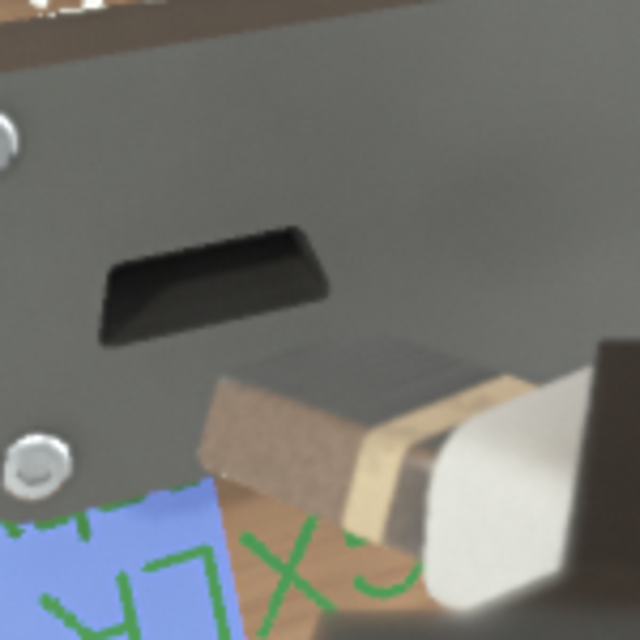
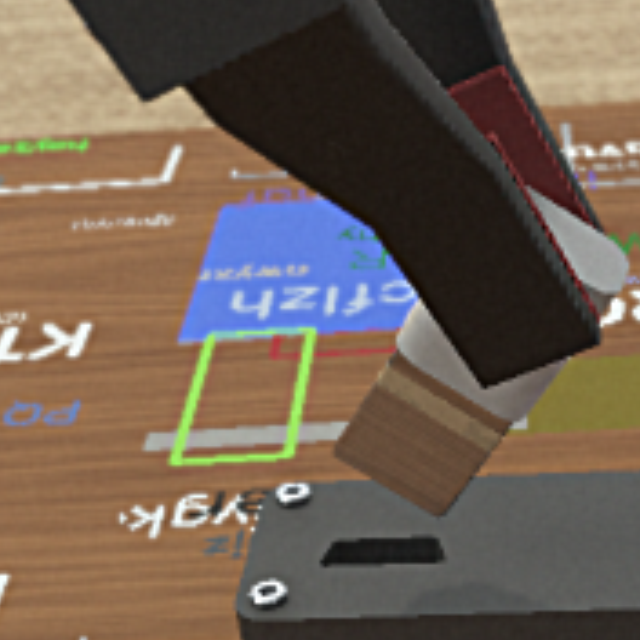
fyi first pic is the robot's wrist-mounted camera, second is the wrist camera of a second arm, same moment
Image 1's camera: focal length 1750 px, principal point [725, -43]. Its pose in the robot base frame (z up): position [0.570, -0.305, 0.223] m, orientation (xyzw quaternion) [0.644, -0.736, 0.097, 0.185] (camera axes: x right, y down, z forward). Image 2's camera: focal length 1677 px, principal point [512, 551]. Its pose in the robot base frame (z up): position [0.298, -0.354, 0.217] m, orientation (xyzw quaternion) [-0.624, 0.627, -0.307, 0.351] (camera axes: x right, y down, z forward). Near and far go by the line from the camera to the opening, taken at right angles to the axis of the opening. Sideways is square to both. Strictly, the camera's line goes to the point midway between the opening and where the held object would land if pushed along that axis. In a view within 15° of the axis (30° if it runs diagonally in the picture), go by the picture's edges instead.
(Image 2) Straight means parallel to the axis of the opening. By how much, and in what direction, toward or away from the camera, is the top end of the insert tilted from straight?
16° toward the camera
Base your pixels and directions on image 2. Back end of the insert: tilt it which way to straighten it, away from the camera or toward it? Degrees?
Away from the camera, 16°
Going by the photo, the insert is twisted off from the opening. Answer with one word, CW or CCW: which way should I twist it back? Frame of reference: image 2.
CCW
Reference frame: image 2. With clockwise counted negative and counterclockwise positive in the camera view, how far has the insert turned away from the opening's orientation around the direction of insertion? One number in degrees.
-10°
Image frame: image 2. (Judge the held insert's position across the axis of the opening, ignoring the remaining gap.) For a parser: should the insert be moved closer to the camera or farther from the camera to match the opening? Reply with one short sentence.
It should be moved farther from the camera.
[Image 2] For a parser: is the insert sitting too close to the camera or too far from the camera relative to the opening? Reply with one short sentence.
It is too close to the camera.
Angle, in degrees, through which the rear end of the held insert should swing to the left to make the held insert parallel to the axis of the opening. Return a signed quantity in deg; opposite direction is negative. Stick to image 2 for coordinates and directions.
31
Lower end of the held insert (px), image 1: [292, 388]
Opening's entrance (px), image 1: [213, 284]
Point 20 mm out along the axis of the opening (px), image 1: [245, 350]
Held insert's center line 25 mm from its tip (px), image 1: [529, 480]
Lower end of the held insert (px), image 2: [391, 474]
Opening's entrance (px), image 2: [384, 551]
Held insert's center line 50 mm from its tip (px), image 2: [555, 239]
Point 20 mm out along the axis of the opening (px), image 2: [371, 445]
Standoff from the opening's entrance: 17.6 mm
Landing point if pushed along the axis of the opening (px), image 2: [402, 567]
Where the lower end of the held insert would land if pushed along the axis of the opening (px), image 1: [258, 326]
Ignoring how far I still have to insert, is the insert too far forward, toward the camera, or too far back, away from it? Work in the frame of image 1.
It's too far back.
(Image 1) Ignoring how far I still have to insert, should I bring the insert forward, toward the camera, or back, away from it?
I should bring it forward.
